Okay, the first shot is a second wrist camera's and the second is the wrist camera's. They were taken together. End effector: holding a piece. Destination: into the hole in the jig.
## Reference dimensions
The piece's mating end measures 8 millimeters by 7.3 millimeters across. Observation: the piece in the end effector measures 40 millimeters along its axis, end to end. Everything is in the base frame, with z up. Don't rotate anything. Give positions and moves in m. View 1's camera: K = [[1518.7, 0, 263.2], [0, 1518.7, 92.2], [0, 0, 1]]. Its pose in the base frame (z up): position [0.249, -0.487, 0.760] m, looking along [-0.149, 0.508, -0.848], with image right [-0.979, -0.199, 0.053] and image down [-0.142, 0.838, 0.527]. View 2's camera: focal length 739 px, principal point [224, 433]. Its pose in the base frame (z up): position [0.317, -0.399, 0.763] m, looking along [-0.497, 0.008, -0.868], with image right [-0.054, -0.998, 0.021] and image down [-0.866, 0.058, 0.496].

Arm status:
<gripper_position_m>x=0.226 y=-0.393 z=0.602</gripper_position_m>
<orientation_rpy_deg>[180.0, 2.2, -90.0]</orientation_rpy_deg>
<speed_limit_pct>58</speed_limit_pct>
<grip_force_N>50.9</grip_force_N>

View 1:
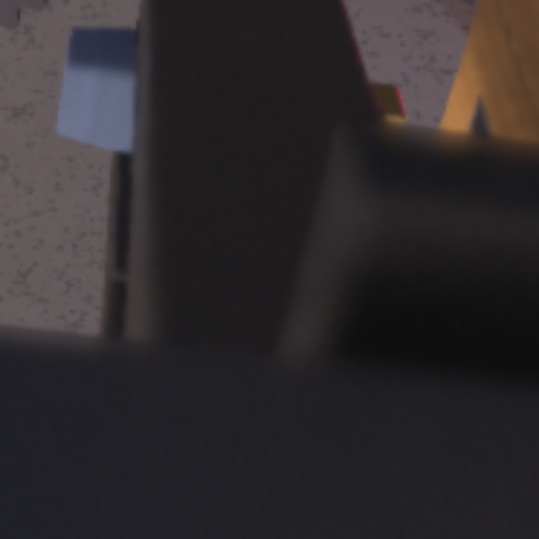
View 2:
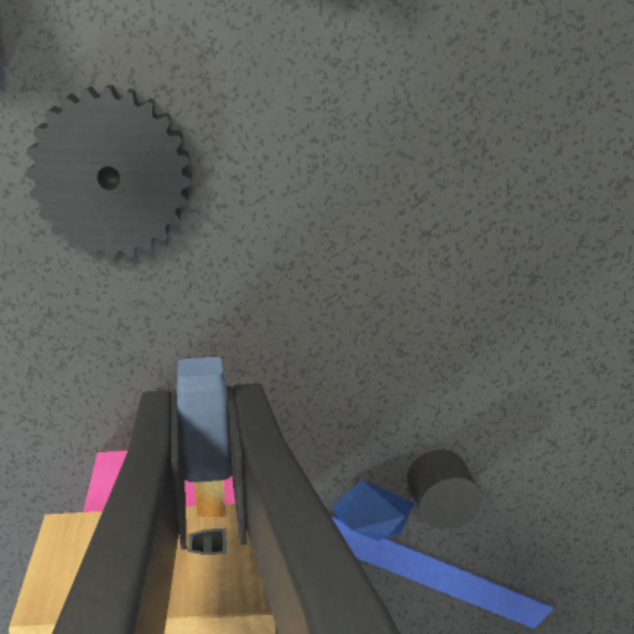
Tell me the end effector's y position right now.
-0.393

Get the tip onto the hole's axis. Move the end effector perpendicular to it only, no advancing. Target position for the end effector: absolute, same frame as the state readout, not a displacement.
x=0.226 y=-0.391 z=0.602
